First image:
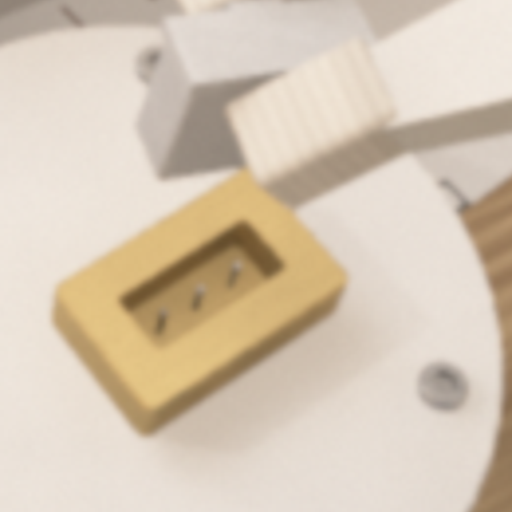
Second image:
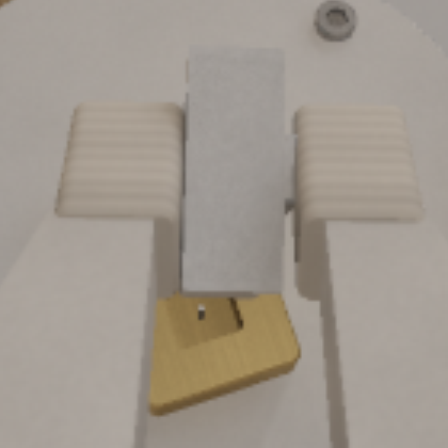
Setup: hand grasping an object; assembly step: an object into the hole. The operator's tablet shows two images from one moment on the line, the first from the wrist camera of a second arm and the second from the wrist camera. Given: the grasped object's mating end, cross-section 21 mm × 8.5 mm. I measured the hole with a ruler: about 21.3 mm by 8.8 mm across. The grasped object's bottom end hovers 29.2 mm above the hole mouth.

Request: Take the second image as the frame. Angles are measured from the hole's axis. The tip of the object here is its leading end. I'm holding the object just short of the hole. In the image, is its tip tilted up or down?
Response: Up

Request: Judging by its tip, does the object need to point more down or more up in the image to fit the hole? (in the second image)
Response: down

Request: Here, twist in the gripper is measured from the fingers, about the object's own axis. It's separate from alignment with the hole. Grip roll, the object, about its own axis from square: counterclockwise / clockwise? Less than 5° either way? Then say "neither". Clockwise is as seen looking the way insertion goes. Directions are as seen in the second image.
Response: neither

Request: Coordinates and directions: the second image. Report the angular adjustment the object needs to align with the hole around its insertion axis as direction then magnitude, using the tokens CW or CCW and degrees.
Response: CCW 19

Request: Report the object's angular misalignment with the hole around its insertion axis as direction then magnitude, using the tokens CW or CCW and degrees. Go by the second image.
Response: CW 19

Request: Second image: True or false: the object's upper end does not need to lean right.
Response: true
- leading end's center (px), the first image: (228, 140)
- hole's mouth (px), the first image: (202, 282)
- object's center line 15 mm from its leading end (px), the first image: (264, 60)
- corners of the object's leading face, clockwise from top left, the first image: (131, 122), (296, 98), (324, 157), (156, 183)
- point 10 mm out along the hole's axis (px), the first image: (214, 246)
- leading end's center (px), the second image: (220, 198)
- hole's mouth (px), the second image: (187, 262)
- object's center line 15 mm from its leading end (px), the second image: (231, 173)
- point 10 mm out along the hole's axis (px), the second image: (187, 242)
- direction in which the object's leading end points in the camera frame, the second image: [-0.08, 0.24, 0.97]
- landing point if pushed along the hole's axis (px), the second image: (215, 263)
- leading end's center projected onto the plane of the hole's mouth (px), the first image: (194, 257)

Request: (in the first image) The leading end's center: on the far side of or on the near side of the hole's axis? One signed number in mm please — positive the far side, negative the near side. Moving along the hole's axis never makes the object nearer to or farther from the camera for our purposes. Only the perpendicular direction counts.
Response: 3.1

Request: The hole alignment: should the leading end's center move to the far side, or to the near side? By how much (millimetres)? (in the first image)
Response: near side, 3.1 mm
